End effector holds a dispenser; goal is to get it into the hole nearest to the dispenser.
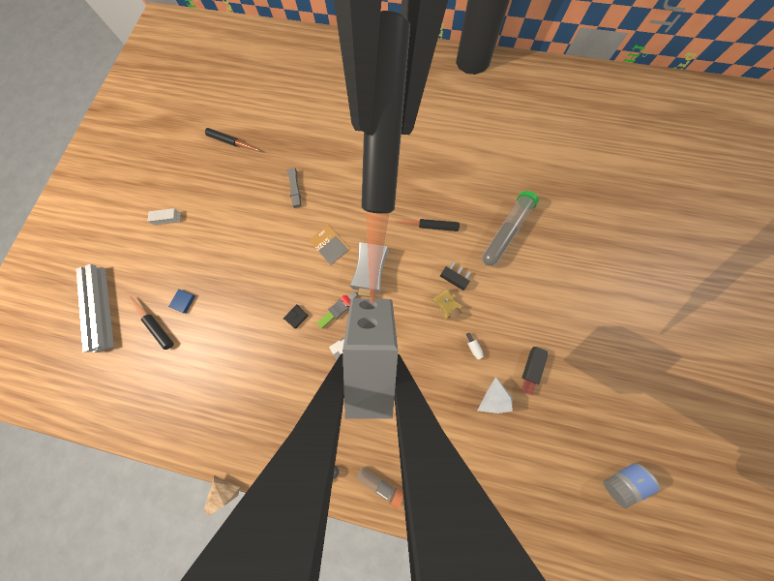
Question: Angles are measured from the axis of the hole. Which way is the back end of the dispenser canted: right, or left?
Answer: It's canted right.
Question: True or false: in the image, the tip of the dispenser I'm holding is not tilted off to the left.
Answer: False
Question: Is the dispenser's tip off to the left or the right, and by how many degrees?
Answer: The left, 2°
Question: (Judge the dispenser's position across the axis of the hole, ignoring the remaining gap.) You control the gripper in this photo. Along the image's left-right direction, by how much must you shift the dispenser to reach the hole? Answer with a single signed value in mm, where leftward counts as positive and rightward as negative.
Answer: +2.1 mm
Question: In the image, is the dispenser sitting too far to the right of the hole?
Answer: Yes
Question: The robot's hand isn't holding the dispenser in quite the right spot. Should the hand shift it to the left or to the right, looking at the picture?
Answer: It should shift it to the left.
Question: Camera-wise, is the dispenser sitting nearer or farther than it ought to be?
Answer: nearer
